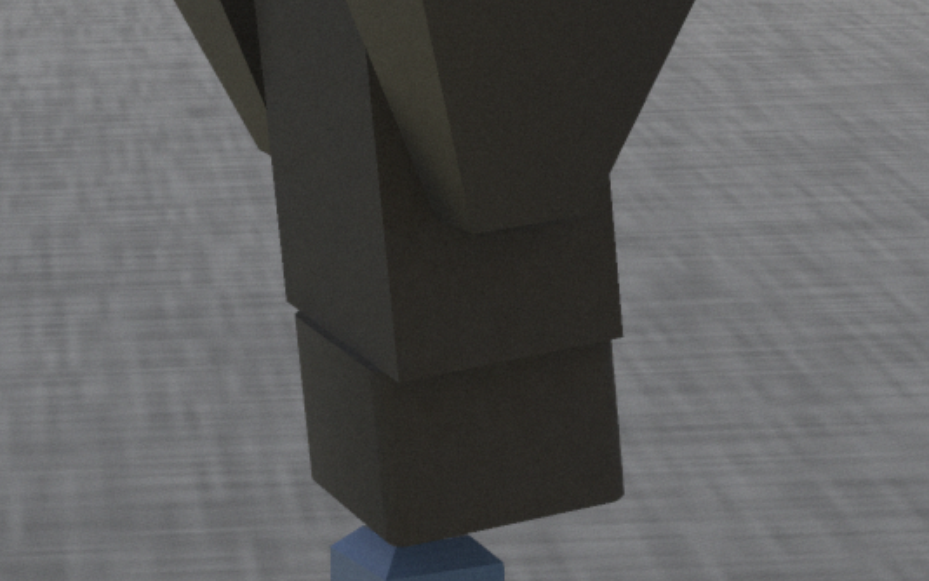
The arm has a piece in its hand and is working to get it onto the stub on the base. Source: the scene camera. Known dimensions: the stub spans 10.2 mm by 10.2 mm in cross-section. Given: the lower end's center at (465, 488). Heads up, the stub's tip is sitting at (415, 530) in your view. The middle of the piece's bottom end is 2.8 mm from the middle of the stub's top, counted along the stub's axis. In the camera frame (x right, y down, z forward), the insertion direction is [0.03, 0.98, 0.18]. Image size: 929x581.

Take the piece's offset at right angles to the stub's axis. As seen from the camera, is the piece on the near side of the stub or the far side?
far
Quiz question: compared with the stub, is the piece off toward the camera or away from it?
Away from it
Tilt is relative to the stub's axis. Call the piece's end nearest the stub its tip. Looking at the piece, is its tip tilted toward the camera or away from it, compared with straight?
away
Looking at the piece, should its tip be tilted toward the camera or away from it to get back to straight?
toward
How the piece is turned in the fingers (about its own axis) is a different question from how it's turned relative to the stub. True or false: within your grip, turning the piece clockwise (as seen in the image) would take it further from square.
True
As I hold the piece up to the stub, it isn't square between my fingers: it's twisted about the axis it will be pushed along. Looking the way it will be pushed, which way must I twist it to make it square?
Counterclockwise
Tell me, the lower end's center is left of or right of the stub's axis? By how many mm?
3.9 mm right
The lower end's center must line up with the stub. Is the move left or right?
Left
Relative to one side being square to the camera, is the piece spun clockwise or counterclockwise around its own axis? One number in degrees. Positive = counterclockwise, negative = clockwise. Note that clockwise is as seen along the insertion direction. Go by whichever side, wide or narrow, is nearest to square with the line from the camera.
20.0
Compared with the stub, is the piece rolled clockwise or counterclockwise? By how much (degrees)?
5.1 degrees clockwise
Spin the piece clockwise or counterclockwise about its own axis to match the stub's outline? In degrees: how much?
5.1 degrees counterclockwise
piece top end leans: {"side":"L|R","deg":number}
{"side":"L","deg":4.4}
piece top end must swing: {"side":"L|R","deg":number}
{"side":"R","deg":4.4}
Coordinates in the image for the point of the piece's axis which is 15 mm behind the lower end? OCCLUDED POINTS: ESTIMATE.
(447, 306)
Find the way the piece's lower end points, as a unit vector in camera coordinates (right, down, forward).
[0.11, 0.97, 0.24]
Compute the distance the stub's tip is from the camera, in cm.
28.3 cm
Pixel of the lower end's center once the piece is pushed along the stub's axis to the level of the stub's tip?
(465, 523)
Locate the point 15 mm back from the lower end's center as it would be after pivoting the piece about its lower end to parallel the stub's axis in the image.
(462, 302)
